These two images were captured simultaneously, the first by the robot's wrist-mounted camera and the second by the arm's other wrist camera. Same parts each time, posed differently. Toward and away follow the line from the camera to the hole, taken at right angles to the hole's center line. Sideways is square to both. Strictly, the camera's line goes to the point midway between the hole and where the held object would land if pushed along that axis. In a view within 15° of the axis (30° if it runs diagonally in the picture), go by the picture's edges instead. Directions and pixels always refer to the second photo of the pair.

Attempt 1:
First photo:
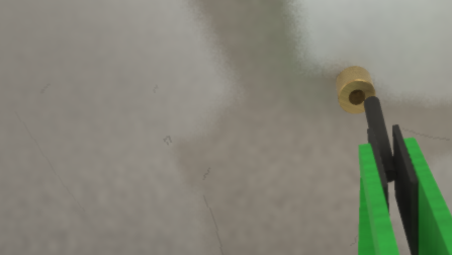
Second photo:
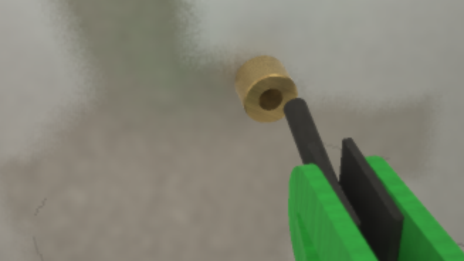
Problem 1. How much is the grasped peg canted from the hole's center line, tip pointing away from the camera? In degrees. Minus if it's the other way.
-12

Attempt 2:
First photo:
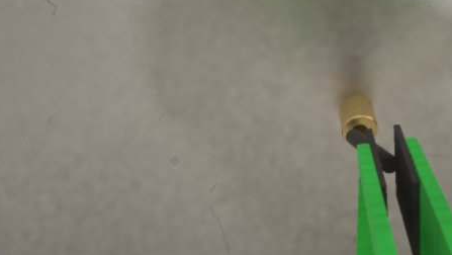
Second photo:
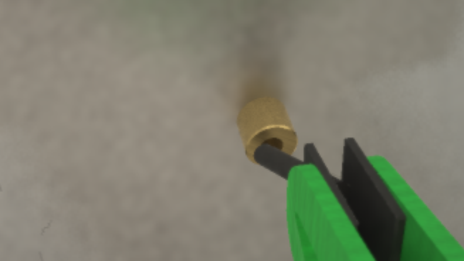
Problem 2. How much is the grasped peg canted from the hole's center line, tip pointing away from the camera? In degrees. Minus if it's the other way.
17
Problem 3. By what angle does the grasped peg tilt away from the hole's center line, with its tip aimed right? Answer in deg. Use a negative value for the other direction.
-19

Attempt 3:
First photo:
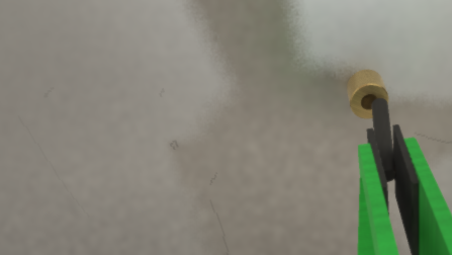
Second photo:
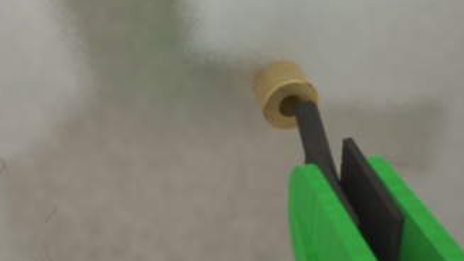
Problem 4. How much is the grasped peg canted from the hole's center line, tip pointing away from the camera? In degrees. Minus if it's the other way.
-7
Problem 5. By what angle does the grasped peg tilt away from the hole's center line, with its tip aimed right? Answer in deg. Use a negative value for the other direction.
9
